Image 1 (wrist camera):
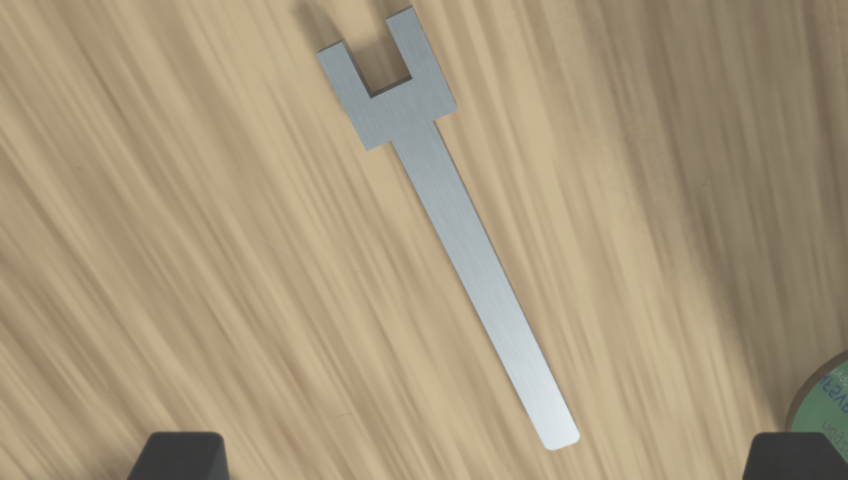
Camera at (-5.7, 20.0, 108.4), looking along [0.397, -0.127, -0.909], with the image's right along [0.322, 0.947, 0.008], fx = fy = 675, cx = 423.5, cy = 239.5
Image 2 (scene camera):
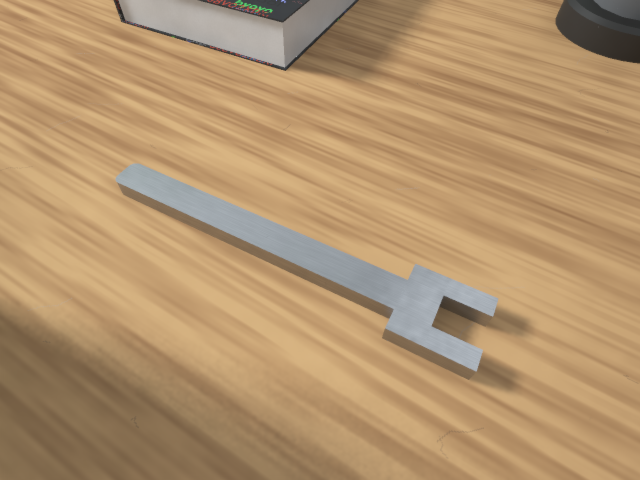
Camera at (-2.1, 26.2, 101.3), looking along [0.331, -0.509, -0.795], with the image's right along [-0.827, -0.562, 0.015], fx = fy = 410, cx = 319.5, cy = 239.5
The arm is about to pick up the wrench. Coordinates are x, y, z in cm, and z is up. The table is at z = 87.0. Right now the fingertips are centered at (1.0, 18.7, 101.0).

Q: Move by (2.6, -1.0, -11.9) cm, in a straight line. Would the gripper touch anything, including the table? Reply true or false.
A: false

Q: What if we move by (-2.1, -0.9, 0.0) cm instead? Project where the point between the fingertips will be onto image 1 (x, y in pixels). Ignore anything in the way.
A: (372, 356)
